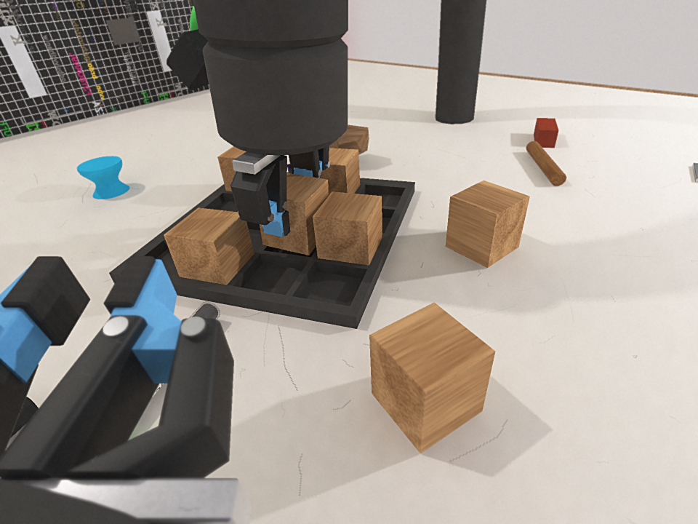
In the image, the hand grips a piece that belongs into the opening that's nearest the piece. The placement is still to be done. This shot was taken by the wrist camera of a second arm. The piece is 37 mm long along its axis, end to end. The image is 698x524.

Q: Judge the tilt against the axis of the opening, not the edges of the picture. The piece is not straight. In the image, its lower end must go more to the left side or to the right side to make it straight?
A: right
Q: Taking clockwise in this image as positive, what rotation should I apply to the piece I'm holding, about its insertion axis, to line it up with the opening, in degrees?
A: -3°
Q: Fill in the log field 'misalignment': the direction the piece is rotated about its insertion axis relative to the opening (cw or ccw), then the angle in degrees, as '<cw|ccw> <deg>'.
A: cw 3
